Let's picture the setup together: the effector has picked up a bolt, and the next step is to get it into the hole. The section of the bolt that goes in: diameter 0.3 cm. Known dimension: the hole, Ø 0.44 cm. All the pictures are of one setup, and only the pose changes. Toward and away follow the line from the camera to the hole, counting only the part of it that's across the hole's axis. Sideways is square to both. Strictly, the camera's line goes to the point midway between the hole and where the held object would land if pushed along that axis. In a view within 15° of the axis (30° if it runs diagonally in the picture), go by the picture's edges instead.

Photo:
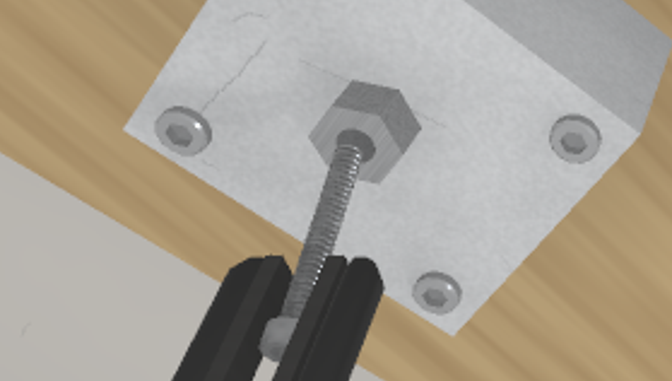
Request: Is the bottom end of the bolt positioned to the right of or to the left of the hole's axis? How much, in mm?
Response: Left, 0.1 mm

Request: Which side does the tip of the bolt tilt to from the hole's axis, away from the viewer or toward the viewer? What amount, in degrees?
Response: Toward, 13 deg

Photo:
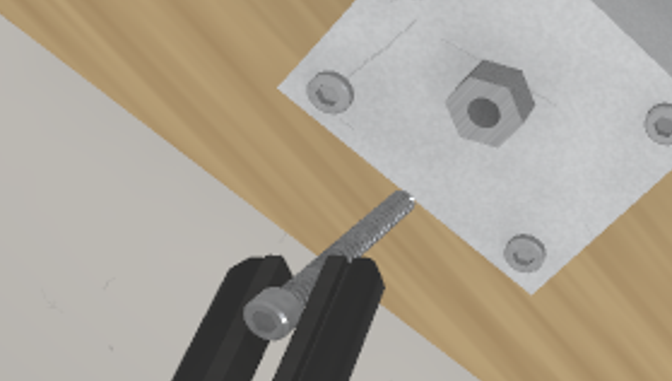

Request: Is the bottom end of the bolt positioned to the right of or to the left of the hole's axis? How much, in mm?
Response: Left, 2.0 mm

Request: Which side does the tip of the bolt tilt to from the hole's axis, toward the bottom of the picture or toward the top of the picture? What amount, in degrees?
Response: 0 deg

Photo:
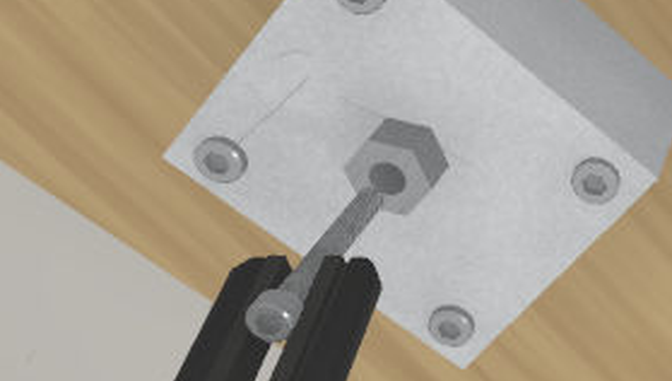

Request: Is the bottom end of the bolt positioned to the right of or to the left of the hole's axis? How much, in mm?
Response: 0.0 mm

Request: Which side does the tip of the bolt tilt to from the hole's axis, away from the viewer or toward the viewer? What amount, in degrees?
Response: 0 deg

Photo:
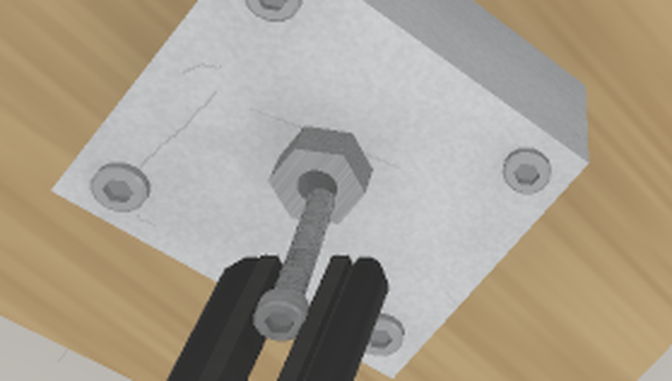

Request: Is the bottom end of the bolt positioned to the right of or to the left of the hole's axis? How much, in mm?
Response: Right, 1.0 mm

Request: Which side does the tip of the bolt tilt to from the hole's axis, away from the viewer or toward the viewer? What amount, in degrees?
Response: Away, 1 deg

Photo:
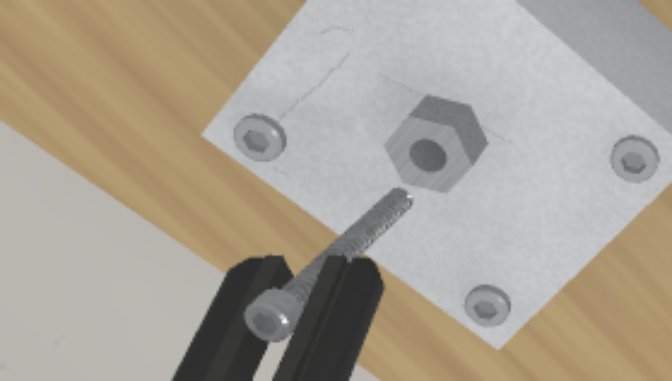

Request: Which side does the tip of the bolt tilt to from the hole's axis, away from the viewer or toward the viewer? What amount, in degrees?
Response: Toward, 6 deg

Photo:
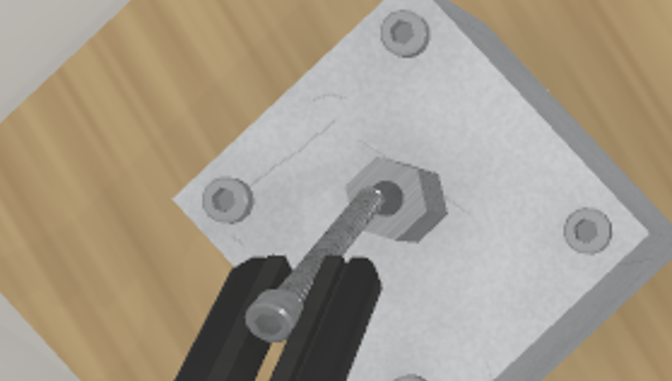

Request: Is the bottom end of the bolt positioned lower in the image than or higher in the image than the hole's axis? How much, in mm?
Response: Lower, 0.2 mm

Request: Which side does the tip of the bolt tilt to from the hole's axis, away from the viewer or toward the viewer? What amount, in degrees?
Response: Away, 7 deg

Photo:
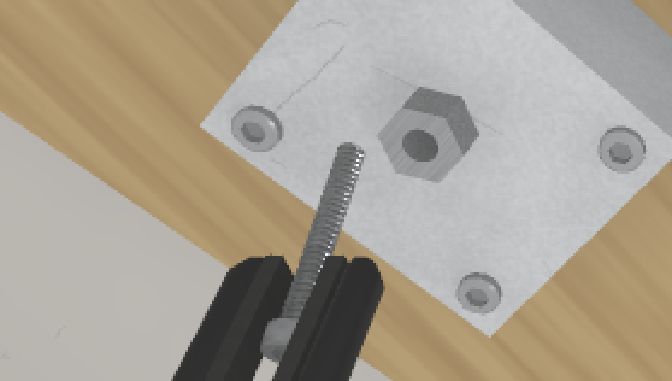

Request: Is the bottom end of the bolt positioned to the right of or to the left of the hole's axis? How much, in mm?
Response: Left, 5.4 mm

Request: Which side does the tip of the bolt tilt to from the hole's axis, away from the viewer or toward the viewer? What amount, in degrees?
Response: Toward, 17 deg

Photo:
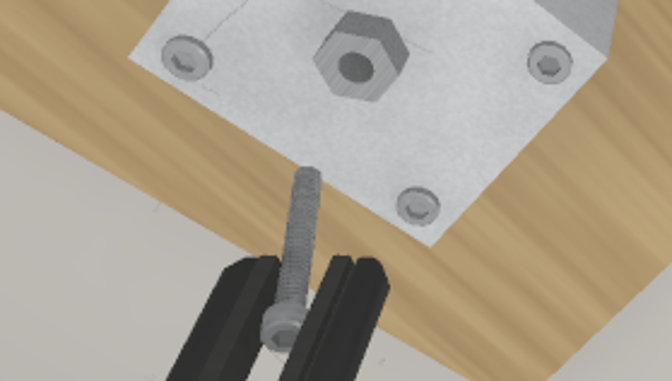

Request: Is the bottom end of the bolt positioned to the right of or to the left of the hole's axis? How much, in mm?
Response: Right, 1.2 mm

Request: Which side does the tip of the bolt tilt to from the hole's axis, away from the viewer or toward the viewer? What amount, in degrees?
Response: 0 deg
